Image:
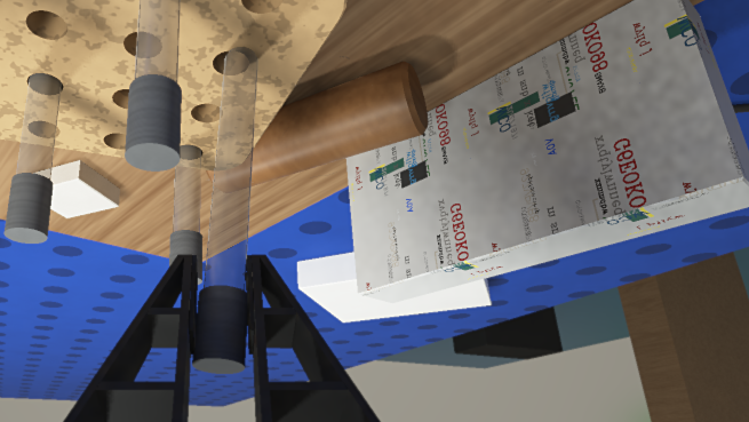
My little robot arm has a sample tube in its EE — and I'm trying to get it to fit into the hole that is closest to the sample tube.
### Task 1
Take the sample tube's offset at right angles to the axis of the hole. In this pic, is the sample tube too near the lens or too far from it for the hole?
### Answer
Too near

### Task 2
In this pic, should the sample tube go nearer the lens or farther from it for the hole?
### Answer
Farther

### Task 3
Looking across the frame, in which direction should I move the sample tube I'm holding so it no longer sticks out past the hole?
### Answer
To the left.

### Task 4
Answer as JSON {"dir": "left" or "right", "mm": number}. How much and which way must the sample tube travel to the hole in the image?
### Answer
{"dir": "left", "mm": 2.7}

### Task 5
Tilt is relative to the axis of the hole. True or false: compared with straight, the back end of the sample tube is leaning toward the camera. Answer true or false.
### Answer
true

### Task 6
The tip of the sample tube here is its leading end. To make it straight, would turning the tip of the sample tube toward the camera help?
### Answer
Yes

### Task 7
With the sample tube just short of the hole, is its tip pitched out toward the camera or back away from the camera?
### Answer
Back away from the camera

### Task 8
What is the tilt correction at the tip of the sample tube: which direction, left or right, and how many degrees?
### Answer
Left, 4°
